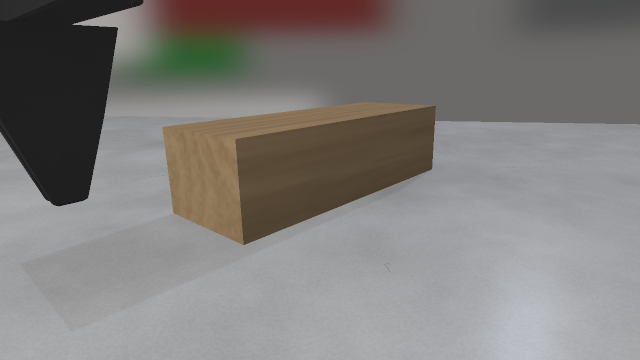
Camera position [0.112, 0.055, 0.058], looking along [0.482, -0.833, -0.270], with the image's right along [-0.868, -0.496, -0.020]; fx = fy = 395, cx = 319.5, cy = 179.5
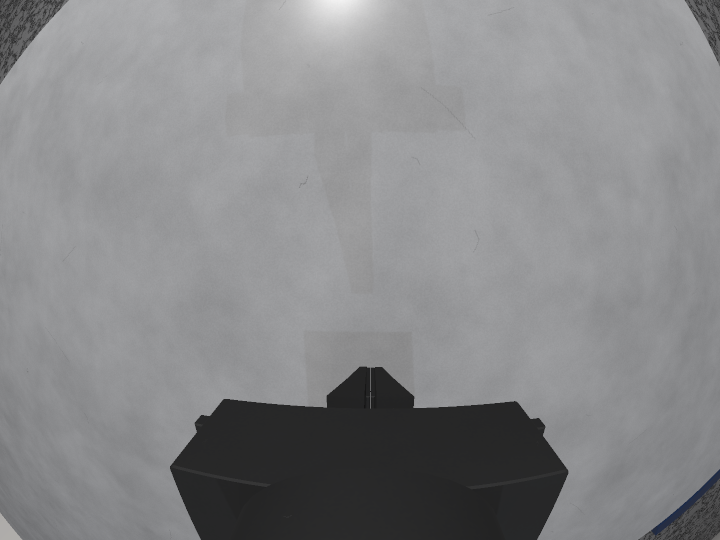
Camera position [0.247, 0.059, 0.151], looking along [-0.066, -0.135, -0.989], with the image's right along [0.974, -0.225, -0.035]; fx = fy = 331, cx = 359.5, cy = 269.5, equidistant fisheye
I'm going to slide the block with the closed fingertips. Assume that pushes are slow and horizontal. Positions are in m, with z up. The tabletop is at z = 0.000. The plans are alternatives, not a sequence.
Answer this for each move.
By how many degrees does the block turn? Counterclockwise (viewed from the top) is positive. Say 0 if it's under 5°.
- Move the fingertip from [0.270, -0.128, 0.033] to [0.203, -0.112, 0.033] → 0
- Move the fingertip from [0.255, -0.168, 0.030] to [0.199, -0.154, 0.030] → -19
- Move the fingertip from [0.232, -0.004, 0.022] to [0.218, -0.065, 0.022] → 0
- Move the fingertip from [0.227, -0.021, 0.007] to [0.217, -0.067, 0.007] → 0
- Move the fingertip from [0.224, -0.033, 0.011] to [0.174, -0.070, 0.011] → 28
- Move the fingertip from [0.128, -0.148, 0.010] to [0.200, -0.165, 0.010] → 24
